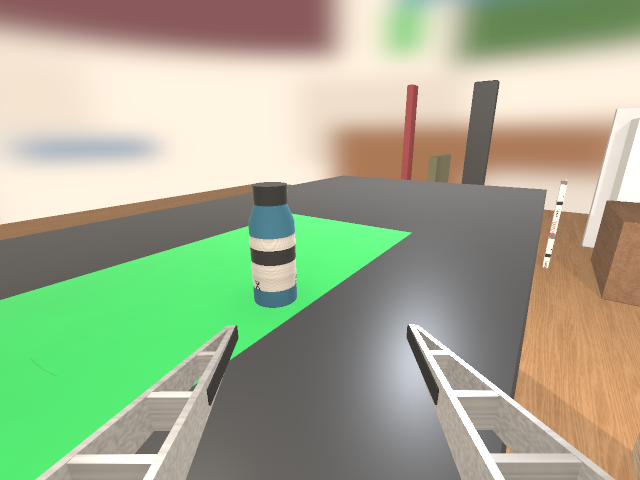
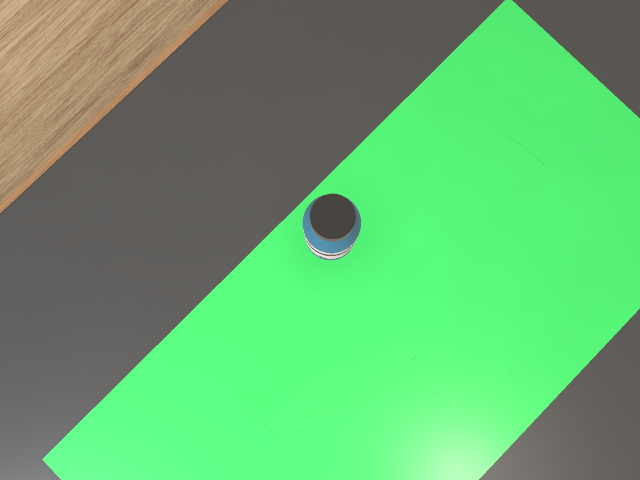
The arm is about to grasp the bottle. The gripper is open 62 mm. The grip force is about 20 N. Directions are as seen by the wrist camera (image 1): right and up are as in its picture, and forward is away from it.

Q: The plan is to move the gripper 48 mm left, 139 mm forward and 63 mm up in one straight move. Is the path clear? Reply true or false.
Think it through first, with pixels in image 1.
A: Path of the gripper's tip: (322, 331) to (260, 203)
Height above the table: 69 mm to 87 mm
Nothing is in the way.
Answer: true
